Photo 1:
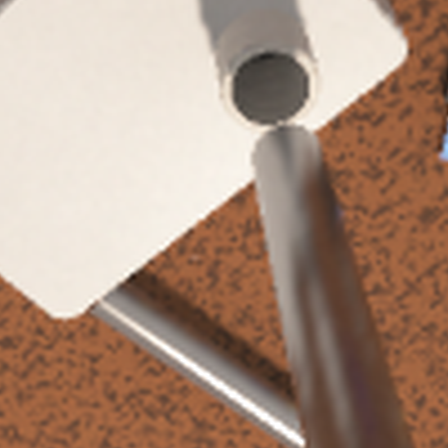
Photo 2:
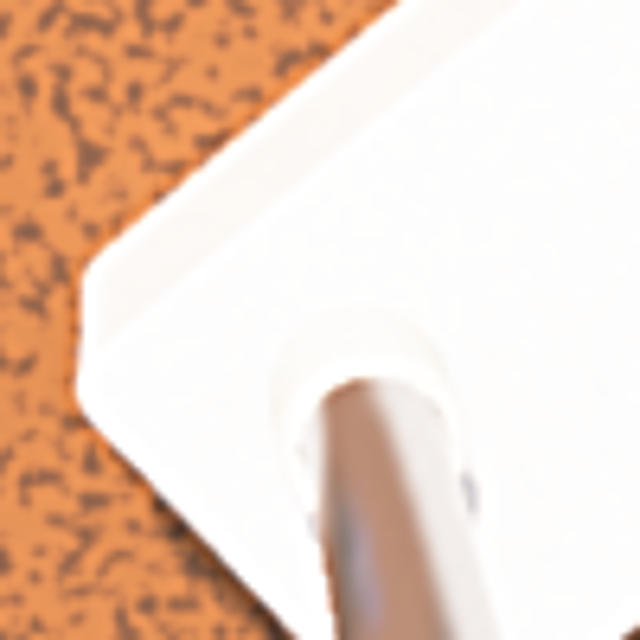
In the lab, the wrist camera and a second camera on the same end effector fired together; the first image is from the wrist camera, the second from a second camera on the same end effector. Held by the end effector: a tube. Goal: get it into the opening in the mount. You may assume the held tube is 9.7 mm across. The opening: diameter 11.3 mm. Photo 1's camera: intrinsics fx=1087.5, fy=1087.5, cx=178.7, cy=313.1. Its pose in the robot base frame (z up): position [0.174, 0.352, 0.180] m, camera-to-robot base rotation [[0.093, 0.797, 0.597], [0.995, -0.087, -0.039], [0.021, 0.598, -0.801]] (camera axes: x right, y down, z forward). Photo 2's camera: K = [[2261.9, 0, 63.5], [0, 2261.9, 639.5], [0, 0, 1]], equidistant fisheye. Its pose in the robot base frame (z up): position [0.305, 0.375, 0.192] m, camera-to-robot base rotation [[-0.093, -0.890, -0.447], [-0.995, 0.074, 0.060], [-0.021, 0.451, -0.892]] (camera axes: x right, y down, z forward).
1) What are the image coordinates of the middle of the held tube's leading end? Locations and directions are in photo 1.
[286, 156]
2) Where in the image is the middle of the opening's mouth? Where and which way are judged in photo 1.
[270, 89]
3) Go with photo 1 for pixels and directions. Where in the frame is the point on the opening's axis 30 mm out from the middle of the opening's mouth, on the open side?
[292, 198]
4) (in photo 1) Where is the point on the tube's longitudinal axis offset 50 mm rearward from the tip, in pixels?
[343, 385]
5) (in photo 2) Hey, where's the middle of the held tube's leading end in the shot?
[372, 438]
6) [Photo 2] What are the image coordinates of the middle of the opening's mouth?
[374, 447]
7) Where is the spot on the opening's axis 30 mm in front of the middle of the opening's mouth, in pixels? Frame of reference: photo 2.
[425, 630]
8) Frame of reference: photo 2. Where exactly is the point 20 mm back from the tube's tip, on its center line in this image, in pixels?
[403, 573]
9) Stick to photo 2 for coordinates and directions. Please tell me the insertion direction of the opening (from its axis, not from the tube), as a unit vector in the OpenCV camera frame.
[0.02, -0.45, 0.89]
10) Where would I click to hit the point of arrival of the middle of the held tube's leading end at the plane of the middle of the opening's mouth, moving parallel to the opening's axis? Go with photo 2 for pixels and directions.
[357, 384]
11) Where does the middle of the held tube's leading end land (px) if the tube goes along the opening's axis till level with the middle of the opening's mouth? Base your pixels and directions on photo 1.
[279, 120]
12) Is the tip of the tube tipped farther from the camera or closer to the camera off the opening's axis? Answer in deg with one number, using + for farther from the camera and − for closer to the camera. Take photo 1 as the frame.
2.0
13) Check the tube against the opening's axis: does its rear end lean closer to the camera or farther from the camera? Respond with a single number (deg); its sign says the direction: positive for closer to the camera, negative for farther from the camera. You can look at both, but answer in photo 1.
2.0
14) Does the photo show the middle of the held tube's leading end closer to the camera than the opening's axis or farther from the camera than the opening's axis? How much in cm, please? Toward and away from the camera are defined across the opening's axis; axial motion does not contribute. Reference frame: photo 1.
farther, 0.51 cm
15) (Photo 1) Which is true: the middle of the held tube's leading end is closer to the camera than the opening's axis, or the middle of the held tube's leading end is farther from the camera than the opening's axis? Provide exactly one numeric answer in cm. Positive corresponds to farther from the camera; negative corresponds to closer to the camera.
0.51
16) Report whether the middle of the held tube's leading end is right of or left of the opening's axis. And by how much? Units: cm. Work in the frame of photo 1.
right, 0.04 cm
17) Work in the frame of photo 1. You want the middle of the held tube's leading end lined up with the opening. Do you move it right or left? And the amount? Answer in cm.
left, 0.04 cm
